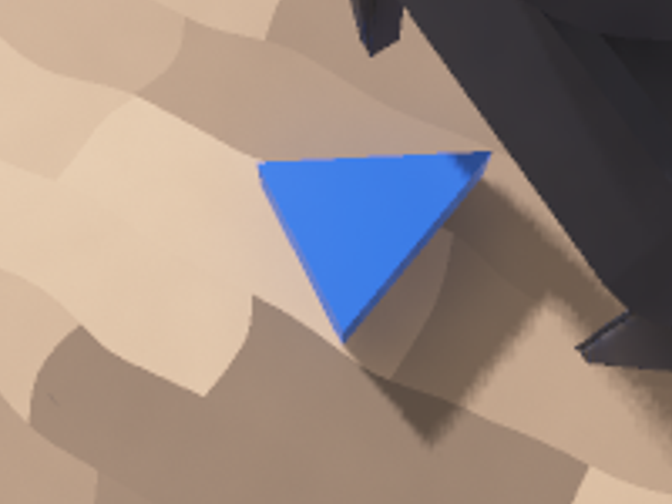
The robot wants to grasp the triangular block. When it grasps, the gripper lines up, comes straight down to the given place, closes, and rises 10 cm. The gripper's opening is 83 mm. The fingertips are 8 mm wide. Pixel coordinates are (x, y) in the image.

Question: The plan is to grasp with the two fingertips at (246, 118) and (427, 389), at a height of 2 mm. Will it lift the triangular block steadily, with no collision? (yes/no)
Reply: yes
